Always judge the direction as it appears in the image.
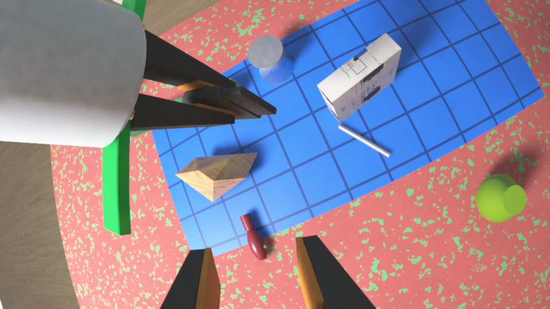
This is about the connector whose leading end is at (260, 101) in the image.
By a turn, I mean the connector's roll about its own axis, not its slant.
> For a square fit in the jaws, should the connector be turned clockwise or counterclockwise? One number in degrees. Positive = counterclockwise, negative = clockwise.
8
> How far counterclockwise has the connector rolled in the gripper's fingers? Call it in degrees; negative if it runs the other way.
-8
